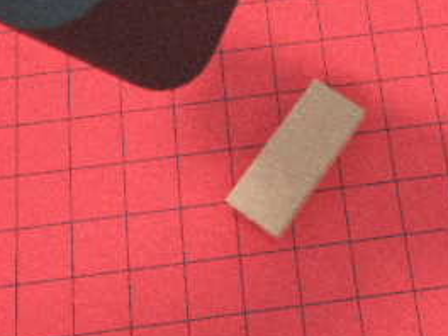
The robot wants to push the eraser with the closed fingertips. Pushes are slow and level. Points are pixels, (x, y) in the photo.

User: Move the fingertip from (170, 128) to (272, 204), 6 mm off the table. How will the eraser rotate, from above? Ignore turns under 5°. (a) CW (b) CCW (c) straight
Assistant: b
